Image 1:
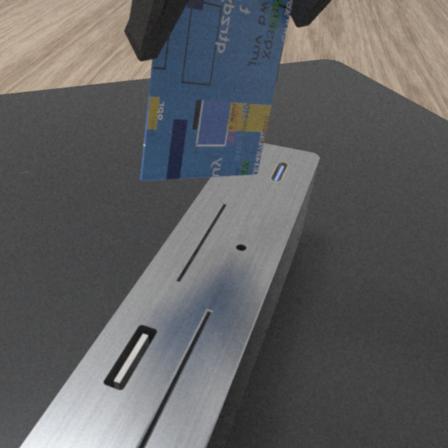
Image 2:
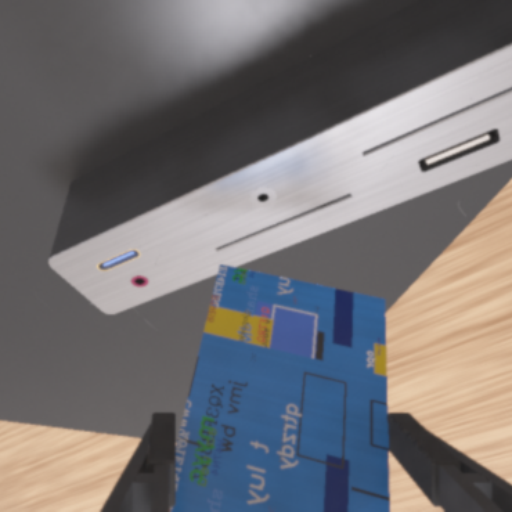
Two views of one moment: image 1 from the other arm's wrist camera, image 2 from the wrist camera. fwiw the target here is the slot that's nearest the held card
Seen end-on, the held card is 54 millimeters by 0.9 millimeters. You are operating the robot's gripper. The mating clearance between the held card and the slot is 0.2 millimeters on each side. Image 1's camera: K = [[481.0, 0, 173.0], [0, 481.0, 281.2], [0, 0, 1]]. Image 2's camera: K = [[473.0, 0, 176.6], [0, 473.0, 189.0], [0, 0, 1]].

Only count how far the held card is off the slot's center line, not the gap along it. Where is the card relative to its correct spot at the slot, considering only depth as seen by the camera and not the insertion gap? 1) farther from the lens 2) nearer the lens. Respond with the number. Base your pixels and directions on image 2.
1
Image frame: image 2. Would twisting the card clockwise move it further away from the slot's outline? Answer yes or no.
Yes
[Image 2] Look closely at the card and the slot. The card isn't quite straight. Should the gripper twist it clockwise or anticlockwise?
anticlockwise
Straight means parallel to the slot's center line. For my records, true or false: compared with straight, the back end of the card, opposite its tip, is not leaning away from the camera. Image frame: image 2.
False
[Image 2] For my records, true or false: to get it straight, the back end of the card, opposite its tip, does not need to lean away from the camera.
True
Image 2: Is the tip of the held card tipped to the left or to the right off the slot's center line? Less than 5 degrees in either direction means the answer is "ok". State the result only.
right
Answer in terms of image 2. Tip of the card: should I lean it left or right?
Left.
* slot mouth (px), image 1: [203, 238]
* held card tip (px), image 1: [204, 177]
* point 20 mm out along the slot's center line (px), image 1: [207, 194]
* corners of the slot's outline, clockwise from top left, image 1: [222, 204], [225, 204], [180, 279], [177, 278]
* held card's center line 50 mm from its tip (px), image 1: [229, 17]
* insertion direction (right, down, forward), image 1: [-0.02, 0.74, 0.67]
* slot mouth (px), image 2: [280, 224]
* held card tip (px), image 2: [299, 281]
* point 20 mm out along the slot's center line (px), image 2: [290, 264]
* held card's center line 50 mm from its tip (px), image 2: [282, 441]
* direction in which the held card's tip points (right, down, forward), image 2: [0.26, -0.73, 0.63]
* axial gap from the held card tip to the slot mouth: 27.5 mm
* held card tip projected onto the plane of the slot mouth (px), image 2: [285, 224]
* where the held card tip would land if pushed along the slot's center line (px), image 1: [199, 239]
